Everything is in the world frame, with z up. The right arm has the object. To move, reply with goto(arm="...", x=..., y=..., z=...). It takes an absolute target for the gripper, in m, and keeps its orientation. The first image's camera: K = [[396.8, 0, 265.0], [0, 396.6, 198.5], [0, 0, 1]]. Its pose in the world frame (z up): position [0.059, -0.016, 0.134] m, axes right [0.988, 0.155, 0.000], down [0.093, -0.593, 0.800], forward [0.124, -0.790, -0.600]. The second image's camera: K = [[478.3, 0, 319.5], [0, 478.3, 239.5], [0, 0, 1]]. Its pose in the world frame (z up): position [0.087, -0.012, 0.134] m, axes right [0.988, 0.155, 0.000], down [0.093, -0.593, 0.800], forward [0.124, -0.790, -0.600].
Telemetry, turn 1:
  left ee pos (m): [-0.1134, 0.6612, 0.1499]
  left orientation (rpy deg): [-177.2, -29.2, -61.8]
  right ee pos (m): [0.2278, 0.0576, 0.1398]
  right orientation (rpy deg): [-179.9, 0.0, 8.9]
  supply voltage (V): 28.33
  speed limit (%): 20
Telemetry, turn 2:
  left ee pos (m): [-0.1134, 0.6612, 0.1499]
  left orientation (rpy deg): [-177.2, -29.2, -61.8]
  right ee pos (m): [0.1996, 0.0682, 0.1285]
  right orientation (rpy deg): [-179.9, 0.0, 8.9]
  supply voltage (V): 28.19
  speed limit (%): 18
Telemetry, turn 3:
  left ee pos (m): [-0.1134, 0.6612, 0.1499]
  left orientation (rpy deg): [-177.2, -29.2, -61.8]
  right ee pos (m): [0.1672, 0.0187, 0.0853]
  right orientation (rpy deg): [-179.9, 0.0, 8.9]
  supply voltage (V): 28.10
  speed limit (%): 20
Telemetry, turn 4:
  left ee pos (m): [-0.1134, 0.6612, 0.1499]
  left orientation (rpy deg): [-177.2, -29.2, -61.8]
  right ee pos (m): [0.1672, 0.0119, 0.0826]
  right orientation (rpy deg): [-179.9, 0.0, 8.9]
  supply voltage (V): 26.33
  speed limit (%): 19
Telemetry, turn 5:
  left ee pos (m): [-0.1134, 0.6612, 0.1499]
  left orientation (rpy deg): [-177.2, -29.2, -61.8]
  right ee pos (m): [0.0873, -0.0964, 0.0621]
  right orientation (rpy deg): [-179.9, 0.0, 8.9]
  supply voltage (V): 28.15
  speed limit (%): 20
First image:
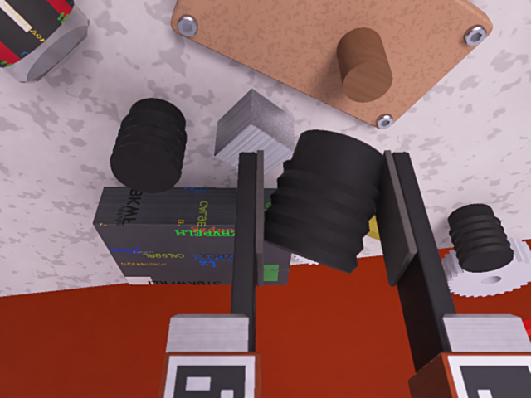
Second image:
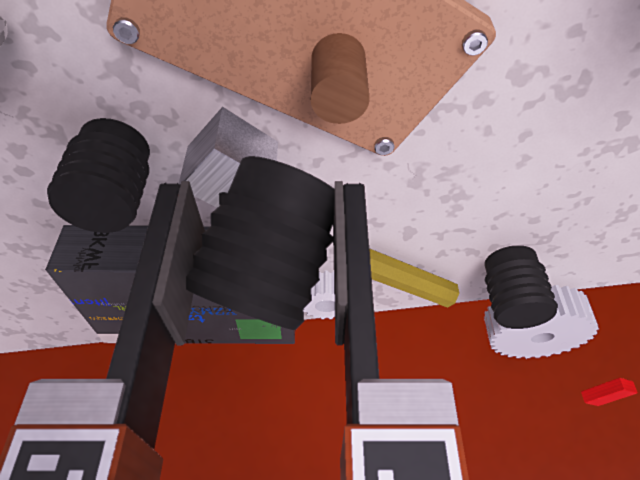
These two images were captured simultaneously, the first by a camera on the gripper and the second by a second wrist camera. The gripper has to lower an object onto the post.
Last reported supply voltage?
28.15 V
